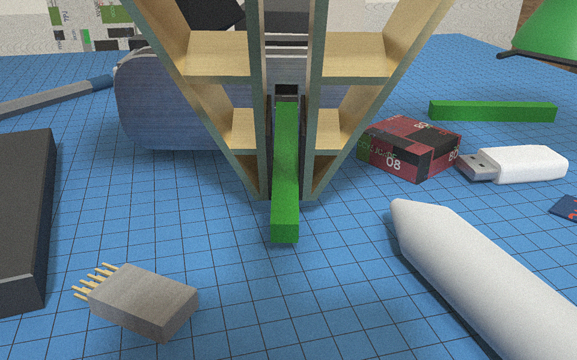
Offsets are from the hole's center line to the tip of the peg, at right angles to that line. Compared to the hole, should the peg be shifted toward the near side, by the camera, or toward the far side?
Toward the near side, 5 mm.

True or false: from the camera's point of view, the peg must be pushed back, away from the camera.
False

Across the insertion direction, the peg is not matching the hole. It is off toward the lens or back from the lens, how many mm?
Back from the lens, 5 mm.

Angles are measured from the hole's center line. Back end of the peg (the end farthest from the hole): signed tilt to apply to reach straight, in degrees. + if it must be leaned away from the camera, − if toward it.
-13.7°

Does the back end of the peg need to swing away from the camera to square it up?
No

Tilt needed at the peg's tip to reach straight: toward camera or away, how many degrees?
Away, 13.7°
